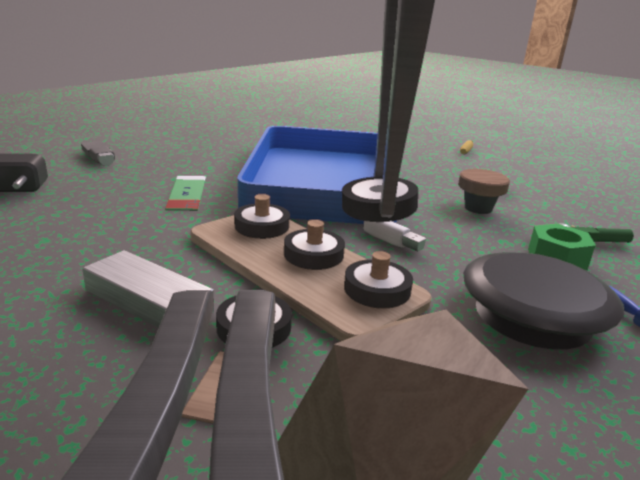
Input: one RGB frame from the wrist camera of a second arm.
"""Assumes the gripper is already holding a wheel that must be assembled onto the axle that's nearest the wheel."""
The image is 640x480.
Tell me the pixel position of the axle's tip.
[381, 255]
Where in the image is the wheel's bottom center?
[379, 207]
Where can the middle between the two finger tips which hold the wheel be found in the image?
[382, 197]
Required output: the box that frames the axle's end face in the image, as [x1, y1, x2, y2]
[372, 251, 390, 259]
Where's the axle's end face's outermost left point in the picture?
[372, 254]
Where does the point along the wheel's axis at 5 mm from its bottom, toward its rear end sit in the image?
[379, 197]
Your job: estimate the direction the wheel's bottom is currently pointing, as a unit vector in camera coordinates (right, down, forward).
[0.04, 0.90, 0.43]
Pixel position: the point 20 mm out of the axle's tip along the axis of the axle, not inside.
[386, 218]
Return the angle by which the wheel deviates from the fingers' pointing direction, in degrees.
6
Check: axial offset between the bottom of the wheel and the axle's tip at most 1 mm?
no
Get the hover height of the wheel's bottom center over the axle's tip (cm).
2.8
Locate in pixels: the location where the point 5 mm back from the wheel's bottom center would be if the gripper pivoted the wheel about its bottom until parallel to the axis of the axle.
[380, 197]
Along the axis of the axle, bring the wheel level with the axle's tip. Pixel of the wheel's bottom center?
[373, 262]
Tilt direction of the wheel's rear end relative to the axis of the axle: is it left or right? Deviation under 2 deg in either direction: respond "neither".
left
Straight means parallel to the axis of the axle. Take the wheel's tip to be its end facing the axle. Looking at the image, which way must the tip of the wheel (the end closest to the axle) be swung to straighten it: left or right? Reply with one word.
left
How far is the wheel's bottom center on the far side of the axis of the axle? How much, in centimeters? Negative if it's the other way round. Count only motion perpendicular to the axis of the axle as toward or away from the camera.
-0.9
